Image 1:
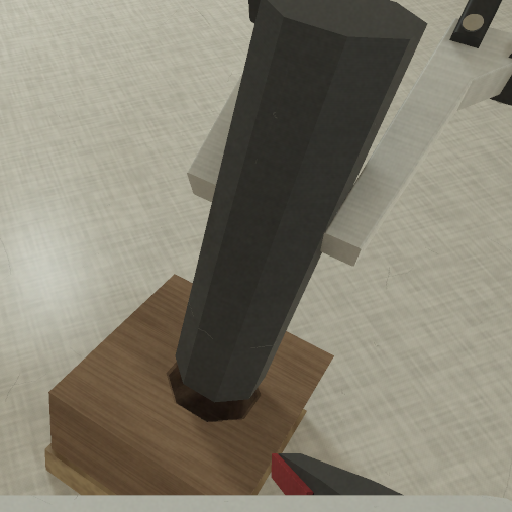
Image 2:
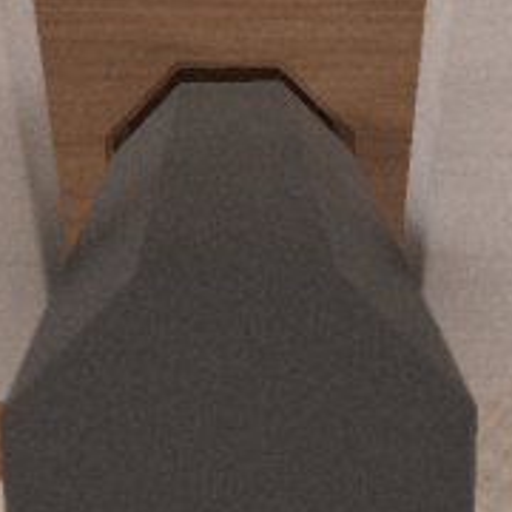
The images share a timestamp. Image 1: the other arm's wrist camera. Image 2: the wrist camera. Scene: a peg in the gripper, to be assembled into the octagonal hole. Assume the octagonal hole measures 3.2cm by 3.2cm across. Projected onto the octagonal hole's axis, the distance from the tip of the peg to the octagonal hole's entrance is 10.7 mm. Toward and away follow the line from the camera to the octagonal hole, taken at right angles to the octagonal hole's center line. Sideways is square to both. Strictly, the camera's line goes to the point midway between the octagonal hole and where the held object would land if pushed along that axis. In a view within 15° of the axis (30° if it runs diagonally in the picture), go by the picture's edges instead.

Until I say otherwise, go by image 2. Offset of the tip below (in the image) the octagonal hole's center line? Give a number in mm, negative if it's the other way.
+0.1
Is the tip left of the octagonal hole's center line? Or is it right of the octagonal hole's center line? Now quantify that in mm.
0.2 mm right
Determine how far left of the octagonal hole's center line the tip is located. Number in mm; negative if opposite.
-0.2
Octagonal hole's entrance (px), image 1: [213, 383]
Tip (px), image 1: [219, 366]
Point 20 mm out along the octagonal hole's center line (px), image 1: [225, 349]
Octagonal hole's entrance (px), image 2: [231, 187]
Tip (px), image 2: [233, 202]
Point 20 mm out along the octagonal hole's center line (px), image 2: [231, 213]
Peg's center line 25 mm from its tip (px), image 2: [234, 239]
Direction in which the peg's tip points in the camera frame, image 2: [-0.03, -0.30, 0.95]
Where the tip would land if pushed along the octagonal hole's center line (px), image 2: [233, 188]
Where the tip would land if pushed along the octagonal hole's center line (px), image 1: [213, 384]
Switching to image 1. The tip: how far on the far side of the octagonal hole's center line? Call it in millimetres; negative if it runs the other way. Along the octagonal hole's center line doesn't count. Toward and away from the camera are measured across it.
-0.2
